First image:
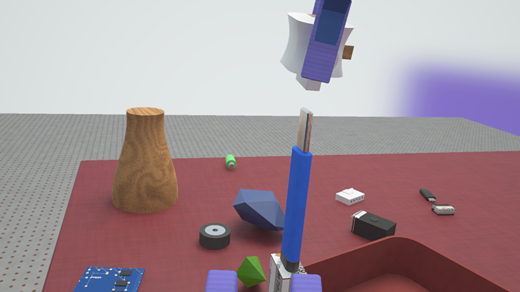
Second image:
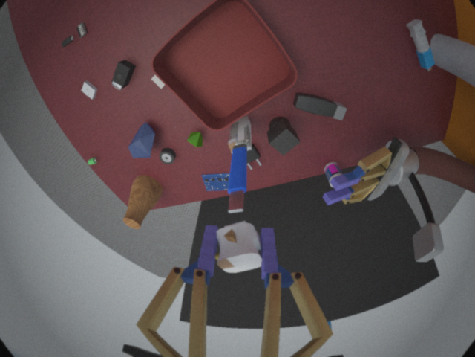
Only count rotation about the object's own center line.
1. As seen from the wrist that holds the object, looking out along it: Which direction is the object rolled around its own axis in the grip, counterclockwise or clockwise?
Counterclockwise

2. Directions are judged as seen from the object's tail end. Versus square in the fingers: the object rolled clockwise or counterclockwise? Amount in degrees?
Counterclockwise, 19°
